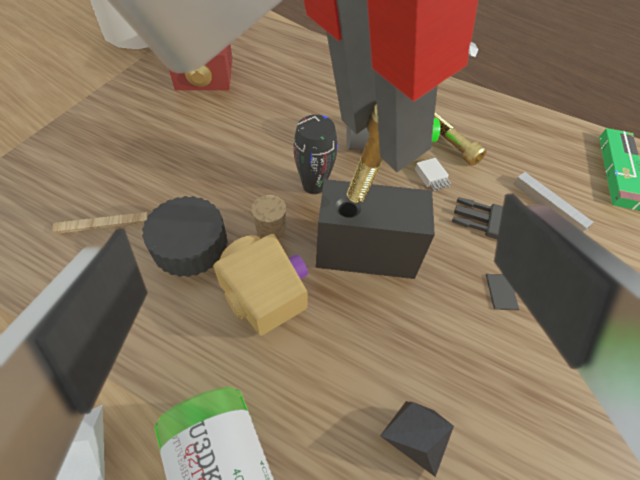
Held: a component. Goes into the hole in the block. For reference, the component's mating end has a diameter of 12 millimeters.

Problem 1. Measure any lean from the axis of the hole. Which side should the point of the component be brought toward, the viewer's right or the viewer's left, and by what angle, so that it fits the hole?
The viewer's right, 8°

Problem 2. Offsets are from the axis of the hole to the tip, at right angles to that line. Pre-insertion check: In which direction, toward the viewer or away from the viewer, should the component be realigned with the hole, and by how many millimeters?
Toward the viewer, 2.9 mm

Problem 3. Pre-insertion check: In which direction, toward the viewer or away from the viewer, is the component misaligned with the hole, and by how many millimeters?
Away from the viewer, 2.9 mm

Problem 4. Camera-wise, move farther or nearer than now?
Nearer

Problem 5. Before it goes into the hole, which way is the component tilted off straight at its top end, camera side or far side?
Camera side

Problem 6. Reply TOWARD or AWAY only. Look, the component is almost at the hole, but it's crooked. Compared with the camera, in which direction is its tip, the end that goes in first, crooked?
AWAY

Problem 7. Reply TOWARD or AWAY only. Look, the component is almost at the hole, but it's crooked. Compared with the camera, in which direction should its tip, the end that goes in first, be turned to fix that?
TOWARD

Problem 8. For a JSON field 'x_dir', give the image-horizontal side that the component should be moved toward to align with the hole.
left

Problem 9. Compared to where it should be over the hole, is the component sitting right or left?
right

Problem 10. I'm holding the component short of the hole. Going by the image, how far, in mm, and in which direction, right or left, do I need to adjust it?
3.7 mm, left
